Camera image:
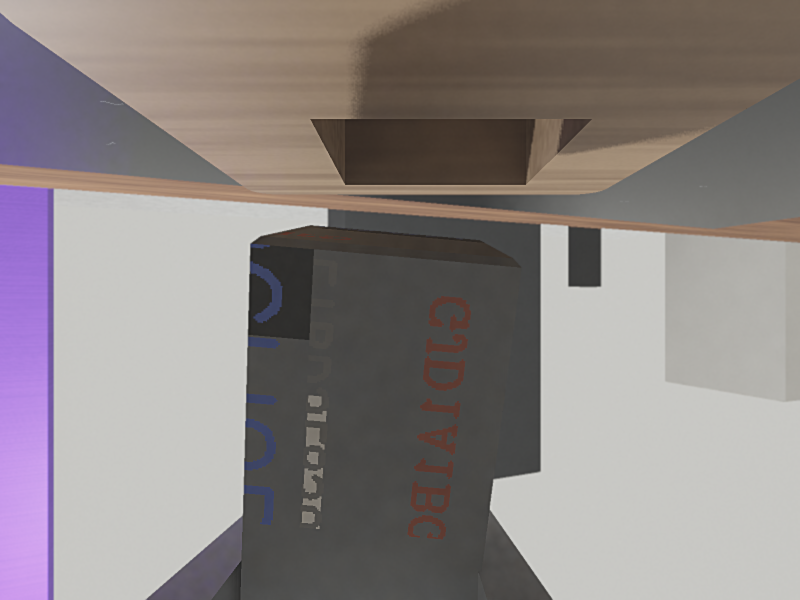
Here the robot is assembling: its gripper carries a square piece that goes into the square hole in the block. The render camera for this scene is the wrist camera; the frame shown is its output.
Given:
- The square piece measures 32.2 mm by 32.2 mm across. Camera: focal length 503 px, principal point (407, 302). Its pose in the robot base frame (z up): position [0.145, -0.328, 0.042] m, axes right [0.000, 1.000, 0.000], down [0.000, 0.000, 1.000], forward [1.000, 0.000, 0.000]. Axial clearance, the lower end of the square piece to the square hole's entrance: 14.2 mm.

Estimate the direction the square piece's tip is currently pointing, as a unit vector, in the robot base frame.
[-0.19, 0.09, -0.98]
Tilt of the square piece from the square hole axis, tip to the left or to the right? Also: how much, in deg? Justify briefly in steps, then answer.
Tip at (392, 238)
50 mm back along its center line: (367, 535)
If it were straight, that would be at (392, 573)
The difference has a component of 28.9 px to the left
At about 6.29 px/mm, that's 28.9 / 6.29 = 4.6 mm
Its back end leans asin(4.6 / 50) = 5° that way, so its tip points to the right
So: Right, 5 degrees
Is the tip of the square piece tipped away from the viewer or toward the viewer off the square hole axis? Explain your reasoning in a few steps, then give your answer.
If it were straight, the square piece would be seen about 83° from end-on
It's seen about 94° from end-on
Its back end leans 94 - 83 = 11° away from the viewer, so its tip points toward the viewer
So: Toward
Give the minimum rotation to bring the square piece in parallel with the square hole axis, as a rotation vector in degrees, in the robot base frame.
[-5, -11, 0]
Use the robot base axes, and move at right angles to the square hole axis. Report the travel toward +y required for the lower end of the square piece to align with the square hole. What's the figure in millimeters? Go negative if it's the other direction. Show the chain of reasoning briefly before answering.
Move to the right ≈ 7.8 mm, along [-0.02, 1.00, 0.00]
Move away from the viewer ≈ 8.5 mm, along [1.00, 0.02, 0.00]
y: 7.8 × 1.0 + 8.5 × 0.02 = 8.0 mm
So: 8.0
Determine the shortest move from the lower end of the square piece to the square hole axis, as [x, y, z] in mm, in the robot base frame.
[8.3, 7.9, 0.0]
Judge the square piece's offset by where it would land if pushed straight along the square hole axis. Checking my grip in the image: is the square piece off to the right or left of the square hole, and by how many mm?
Left, 7.8 mm
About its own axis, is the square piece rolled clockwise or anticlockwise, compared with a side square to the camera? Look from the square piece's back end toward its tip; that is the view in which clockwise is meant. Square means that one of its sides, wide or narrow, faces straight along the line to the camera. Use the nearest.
Anticlockwise
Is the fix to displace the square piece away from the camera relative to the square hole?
Yes
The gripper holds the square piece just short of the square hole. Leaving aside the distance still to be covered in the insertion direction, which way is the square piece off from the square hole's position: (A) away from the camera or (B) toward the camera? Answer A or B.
B
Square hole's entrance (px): (441, 159)
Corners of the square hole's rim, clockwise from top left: (310, 118), (592, 118), (525, 184), (345, 184)
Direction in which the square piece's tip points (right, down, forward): [0.09, -0.98, -0.19]
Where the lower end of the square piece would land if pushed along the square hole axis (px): (392, 143)
